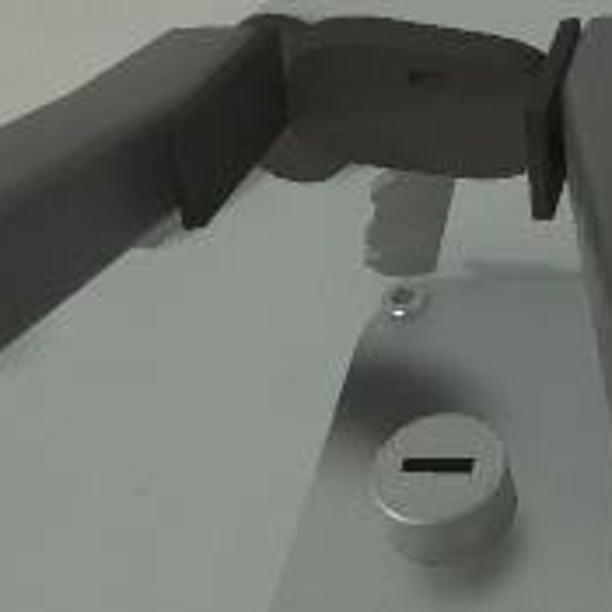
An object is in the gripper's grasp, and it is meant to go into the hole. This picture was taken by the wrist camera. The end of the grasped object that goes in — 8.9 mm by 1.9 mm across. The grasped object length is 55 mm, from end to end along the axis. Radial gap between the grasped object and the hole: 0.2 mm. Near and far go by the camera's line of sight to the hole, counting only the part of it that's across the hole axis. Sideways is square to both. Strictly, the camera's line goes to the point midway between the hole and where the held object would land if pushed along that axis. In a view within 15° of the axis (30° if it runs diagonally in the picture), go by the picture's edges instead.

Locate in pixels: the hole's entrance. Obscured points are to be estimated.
[438, 465]

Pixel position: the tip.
[395, 268]

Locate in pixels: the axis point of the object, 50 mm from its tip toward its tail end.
[430, 66]

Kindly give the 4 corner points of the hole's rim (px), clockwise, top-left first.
[404, 457], [475, 458], [472, 473], [400, 472]

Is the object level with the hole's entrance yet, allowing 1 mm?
no

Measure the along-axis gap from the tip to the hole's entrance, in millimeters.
31.8 mm

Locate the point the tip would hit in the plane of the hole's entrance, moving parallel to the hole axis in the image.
[443, 436]

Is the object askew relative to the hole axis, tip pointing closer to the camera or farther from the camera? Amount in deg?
farther, 26°

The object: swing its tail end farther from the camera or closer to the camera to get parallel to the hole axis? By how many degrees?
farther, 26°

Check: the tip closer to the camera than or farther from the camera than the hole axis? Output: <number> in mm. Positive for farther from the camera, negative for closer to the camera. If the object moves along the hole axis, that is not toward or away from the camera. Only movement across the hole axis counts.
4.2

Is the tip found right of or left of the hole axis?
right

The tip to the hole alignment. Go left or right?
left

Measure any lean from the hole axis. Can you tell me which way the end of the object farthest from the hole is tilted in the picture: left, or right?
Right
